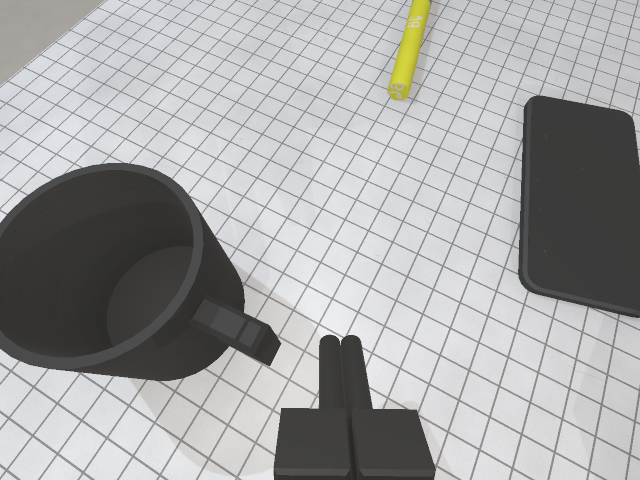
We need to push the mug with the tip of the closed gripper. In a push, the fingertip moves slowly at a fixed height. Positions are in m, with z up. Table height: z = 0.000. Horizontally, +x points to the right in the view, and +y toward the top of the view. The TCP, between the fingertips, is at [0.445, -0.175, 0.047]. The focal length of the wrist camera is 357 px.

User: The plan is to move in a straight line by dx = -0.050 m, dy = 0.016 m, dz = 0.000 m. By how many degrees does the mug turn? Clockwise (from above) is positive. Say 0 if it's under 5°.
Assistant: 0

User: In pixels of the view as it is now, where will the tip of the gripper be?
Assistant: [222, 315]

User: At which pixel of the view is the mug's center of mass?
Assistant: [159, 295]

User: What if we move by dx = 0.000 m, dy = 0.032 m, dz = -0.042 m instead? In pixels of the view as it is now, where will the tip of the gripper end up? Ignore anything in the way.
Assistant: [334, 302]

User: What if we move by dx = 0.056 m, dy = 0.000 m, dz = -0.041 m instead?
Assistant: [443, 363]
